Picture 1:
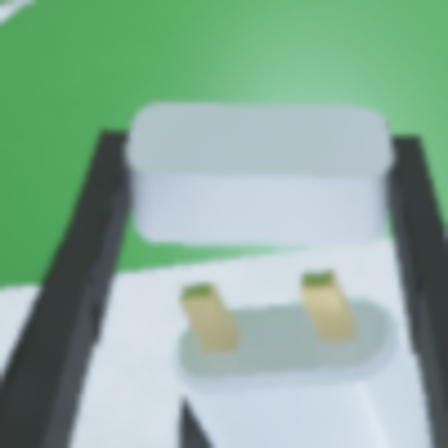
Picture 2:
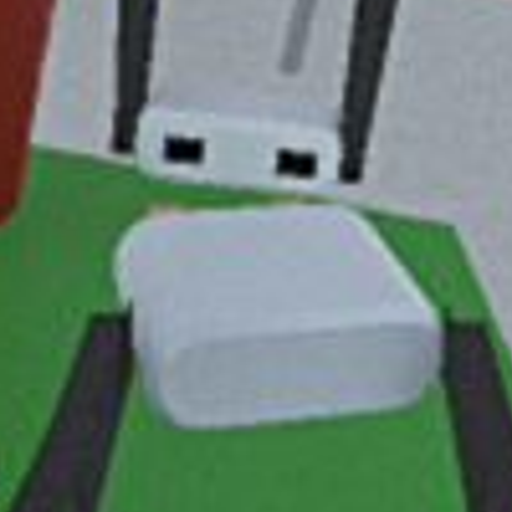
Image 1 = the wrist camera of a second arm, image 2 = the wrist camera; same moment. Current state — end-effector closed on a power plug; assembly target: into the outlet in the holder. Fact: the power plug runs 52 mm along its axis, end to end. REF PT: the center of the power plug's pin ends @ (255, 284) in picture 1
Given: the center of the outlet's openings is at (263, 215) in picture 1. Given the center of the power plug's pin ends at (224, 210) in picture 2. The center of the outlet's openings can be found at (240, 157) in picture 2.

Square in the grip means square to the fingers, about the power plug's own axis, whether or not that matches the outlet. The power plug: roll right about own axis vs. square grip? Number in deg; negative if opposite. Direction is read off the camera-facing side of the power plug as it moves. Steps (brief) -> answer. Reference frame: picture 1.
Across its tip, its midline runs from (179, 292) to (334, 276)
Square in the fingers, that would run from (180, 288) to (334, 280)
So it's rolled about 3° right
Final answer: 3

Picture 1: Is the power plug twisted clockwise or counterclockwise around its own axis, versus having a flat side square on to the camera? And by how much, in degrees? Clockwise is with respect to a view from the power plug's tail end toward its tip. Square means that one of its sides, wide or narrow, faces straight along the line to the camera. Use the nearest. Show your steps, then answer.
Across its tip, its midline runs from (179, 292) to (334, 276)
Square to the camera, that would run from (181, 322) to (327, 248)
So it's rolled about 26° counterclockwise
Final answer: counterclockwise, 26 degrees

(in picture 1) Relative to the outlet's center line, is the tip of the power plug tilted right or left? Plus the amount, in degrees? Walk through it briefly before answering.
Tip at (255, 284)
50 mm back along its center line: (326, 441)
If it were straight, that would be at (257, 442)
The difference has a component of 69.5 px right
At about 4.99 px/mm, that's 69.5 / 4.99 = 13.9 mm
Its tail end leans asin(13.9 / 50) = 16° that way, so its tip points left
Final answer: left, 16 degrees

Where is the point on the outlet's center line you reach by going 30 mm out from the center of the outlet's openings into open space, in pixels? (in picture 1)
(263, 329)

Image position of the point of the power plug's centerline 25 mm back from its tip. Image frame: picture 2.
(257, 277)

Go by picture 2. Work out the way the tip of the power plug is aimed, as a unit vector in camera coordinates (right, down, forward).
[-0.24, -0.34, 0.91]

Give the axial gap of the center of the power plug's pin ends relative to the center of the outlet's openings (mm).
20.4 mm

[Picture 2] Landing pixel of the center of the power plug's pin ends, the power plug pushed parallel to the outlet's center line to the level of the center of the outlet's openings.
(231, 166)

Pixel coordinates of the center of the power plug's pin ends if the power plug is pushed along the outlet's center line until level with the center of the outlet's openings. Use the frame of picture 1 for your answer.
(254, 205)
